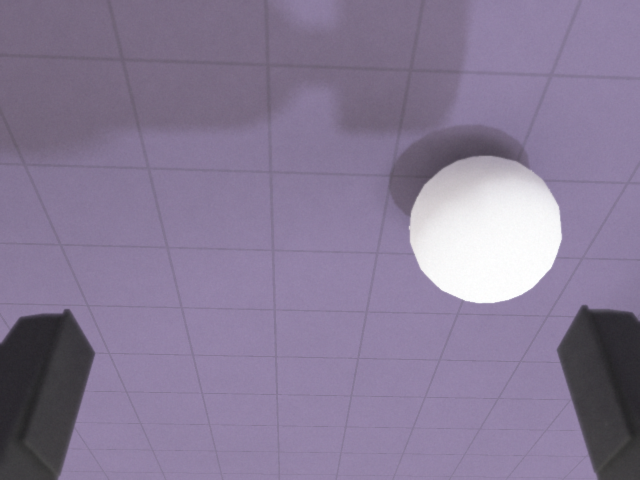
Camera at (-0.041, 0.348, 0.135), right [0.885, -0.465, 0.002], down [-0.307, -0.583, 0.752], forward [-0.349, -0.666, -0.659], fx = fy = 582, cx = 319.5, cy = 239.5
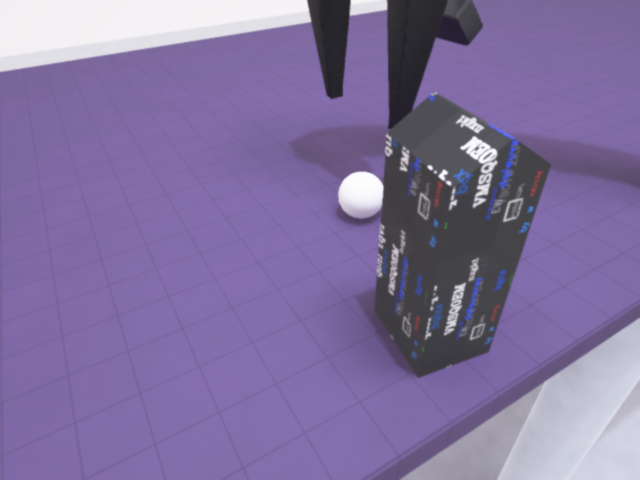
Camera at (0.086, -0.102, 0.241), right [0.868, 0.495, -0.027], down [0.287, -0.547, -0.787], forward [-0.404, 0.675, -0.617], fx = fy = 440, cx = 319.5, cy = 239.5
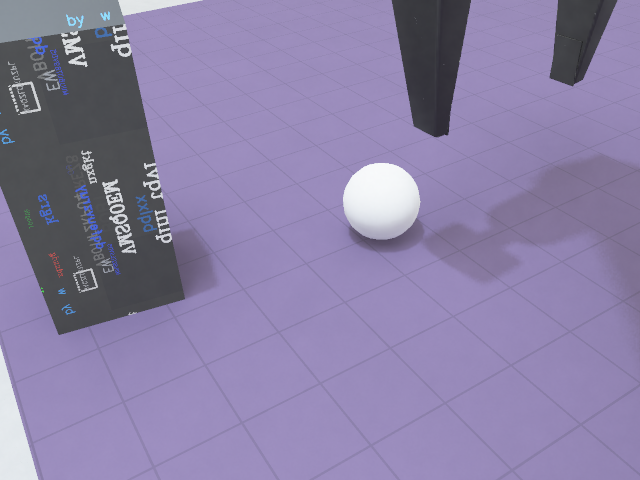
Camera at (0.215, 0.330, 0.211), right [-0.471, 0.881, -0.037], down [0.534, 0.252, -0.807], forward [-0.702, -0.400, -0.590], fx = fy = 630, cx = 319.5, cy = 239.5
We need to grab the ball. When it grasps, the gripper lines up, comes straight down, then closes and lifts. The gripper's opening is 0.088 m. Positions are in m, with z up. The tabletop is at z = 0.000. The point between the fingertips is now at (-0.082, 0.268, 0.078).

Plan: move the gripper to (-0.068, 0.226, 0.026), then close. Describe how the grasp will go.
It's held firmly, and lifts cleanly.
